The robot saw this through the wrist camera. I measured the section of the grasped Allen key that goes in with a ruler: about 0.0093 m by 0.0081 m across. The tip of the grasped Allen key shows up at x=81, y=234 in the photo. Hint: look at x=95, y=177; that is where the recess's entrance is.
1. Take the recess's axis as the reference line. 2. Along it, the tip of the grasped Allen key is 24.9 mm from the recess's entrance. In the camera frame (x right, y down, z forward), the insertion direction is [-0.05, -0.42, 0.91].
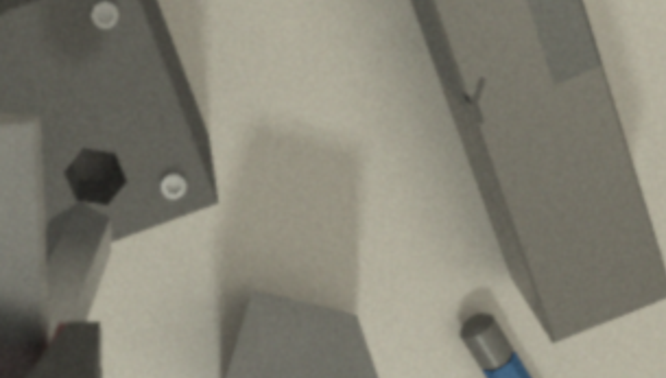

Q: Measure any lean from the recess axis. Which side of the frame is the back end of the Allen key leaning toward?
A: Left
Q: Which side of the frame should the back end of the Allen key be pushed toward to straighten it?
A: Right
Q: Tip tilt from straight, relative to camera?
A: 7.1° away from the camera.
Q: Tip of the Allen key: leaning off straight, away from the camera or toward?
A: Away
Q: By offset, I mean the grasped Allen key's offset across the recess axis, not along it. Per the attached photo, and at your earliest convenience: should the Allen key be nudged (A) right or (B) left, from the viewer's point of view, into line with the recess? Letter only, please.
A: A
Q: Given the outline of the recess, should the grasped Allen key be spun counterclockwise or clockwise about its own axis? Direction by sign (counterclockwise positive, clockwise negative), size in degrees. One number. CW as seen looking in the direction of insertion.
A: 20.3
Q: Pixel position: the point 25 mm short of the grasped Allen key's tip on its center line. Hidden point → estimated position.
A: x=61, y=277
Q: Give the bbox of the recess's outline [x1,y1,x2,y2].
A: [65, 148, 126, 205]
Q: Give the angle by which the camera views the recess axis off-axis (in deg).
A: 17.4°
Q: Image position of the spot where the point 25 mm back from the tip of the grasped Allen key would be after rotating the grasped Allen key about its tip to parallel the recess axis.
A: x=72, y=303
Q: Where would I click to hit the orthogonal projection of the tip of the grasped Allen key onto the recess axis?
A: x=89, y=231
